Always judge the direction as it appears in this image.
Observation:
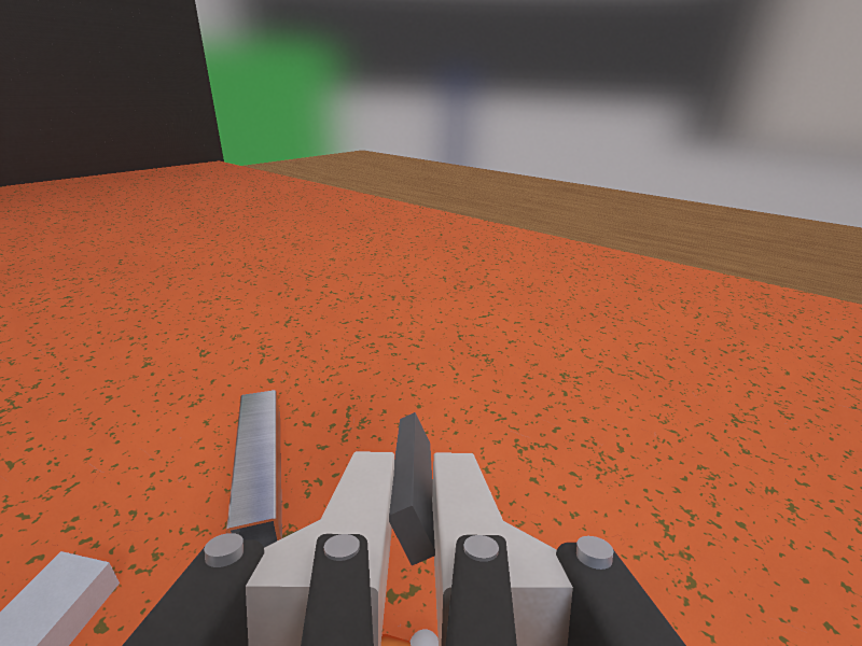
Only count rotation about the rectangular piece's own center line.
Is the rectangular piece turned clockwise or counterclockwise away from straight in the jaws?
counterclockwise

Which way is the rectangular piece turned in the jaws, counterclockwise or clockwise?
counterclockwise
